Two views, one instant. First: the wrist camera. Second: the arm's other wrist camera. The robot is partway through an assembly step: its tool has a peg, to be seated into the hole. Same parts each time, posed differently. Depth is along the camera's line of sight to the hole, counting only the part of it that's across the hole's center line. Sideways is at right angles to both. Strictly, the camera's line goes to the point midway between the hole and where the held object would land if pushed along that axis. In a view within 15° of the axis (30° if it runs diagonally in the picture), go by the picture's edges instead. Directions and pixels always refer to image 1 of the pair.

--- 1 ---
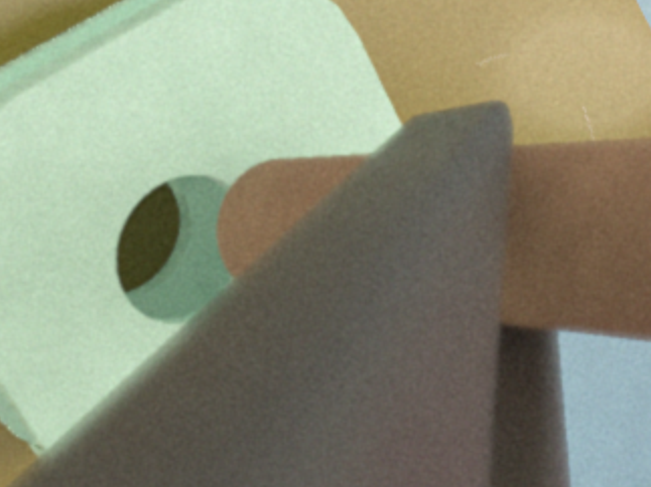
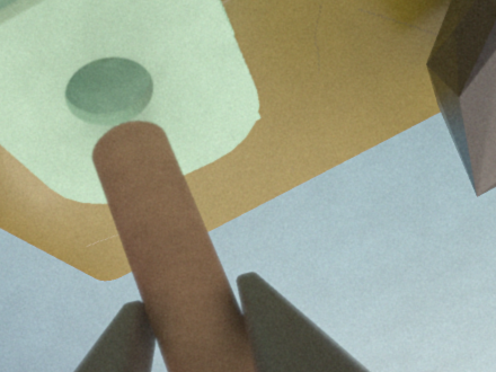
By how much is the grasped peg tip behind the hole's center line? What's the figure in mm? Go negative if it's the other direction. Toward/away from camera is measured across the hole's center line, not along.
7.3
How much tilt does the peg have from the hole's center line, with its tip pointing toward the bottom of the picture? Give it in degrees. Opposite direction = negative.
5
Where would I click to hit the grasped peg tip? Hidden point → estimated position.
[271, 225]

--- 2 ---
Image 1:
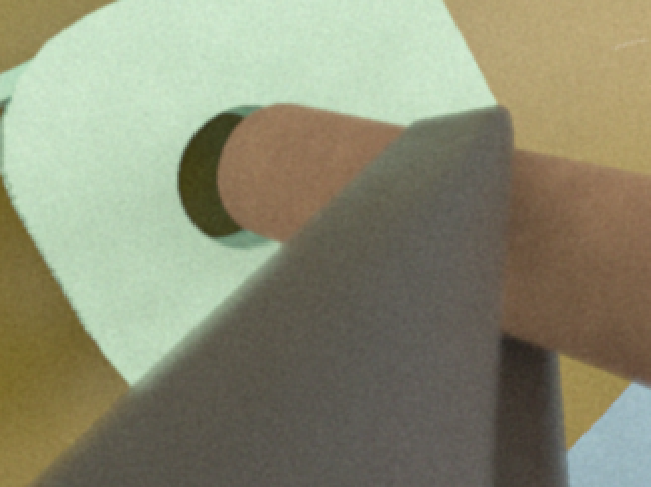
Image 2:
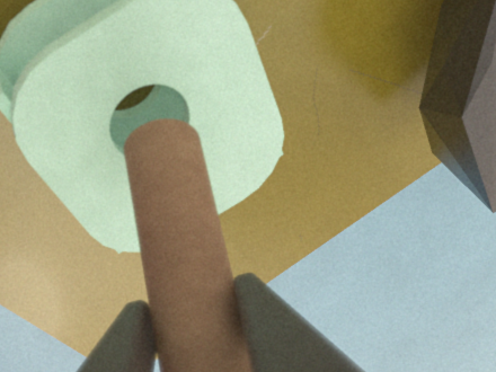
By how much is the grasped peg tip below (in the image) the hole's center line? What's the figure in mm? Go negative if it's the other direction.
-1.3
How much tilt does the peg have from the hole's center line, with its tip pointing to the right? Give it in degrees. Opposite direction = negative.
-15
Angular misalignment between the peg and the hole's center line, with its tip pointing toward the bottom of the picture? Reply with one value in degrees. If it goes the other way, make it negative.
-8
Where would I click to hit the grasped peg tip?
[273, 166]

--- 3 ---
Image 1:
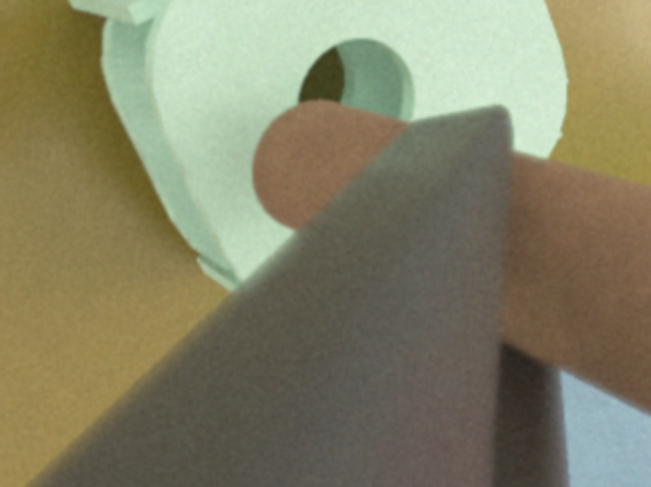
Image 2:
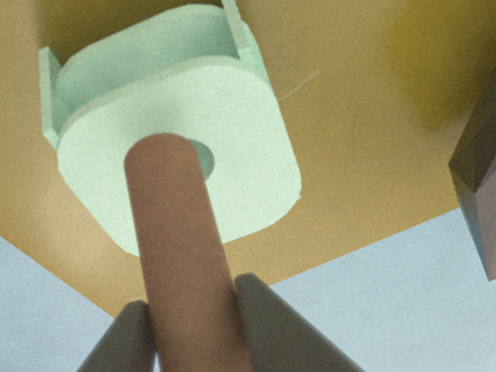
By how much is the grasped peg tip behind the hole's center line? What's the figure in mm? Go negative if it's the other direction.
-8.7
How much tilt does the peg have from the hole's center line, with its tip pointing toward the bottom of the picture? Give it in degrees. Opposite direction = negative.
1
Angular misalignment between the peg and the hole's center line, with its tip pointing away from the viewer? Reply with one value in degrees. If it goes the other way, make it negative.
2
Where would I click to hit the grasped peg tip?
[308, 163]
